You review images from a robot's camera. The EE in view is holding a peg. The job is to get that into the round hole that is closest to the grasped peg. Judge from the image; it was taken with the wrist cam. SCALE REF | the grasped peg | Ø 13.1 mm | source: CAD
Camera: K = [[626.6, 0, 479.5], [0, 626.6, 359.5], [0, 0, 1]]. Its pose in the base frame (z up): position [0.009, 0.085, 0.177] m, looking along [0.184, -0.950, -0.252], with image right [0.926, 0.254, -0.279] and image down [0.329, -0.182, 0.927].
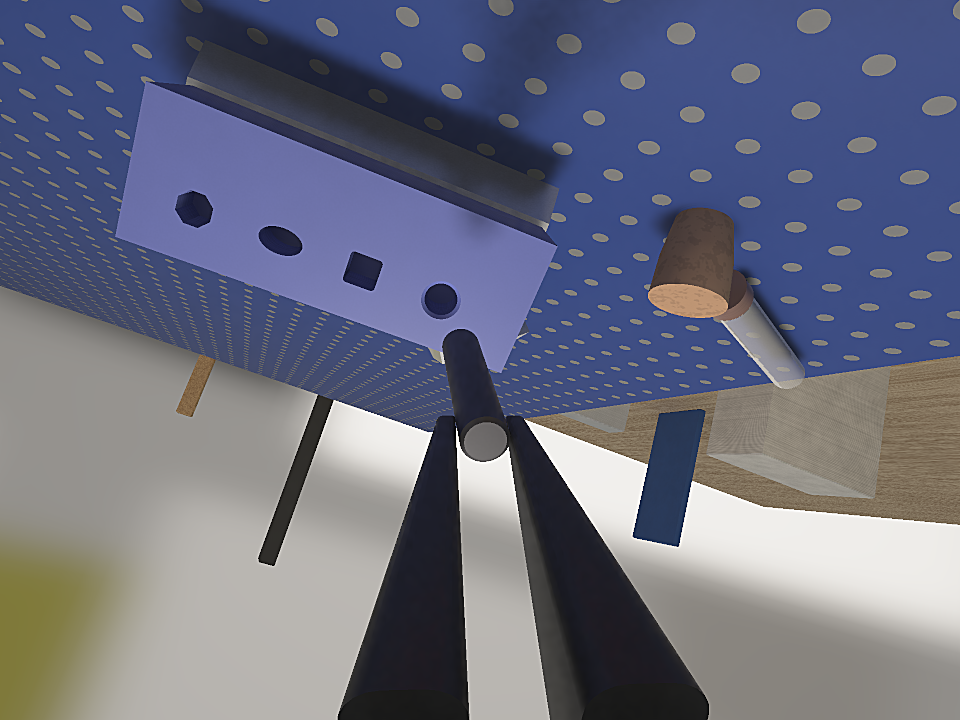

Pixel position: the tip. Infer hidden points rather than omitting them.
[460, 345]

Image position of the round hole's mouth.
[441, 300]

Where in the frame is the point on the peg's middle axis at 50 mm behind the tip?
[476, 407]

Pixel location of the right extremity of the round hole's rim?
[457, 300]

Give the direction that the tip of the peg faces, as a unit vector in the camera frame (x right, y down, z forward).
[-0.12, -0.37, 0.92]

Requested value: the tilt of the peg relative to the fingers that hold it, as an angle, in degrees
4°

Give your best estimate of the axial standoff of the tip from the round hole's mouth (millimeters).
39 mm

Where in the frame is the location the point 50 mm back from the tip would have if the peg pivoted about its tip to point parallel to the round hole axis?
[464, 407]

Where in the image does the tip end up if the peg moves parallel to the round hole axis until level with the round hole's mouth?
[458, 312]

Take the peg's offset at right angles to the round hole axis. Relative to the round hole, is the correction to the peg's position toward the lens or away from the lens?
Toward the lens

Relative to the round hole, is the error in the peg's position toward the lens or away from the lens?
Away from the lens

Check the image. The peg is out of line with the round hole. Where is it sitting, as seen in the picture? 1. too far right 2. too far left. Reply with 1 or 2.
1

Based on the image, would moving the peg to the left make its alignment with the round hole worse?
No

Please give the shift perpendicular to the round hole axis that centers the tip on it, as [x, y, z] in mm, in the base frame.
[-8.4, 1.2, -1.8]

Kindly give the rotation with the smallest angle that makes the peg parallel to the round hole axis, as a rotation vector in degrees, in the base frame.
[1, -2, 3]

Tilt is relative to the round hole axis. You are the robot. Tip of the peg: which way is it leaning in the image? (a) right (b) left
b

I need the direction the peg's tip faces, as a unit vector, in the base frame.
[-0.06, -0.84, -0.54]
